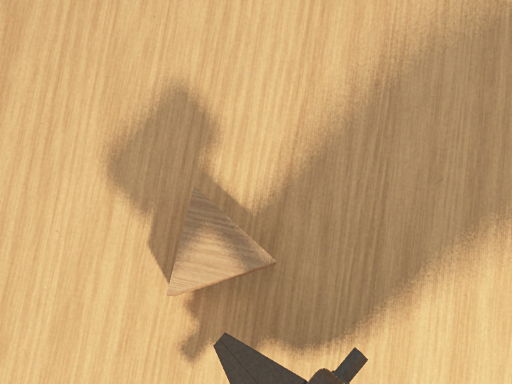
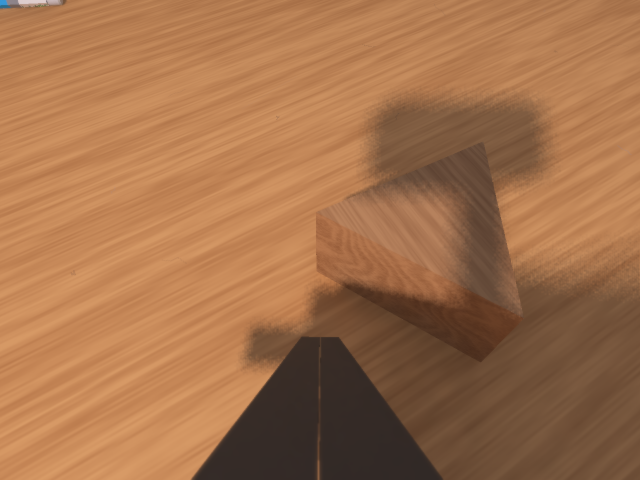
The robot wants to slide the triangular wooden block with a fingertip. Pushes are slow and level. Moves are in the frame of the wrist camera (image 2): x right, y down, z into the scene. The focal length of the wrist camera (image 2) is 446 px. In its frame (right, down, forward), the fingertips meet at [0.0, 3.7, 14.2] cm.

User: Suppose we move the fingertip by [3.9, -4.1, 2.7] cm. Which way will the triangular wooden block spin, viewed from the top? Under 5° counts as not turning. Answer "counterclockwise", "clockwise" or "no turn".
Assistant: clockwise

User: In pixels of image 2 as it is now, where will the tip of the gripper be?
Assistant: [423, 228]

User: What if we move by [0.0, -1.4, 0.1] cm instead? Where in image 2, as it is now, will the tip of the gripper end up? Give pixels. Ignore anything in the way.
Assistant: [319, 311]
